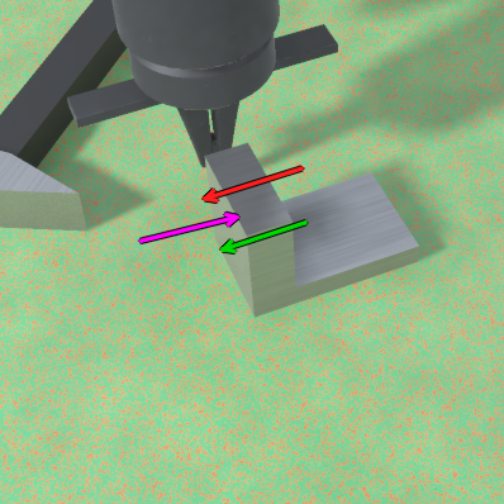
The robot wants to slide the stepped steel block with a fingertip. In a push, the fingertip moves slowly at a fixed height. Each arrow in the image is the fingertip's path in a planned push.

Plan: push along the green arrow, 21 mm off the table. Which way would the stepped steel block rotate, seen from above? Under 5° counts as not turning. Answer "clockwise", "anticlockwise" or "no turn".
no turn
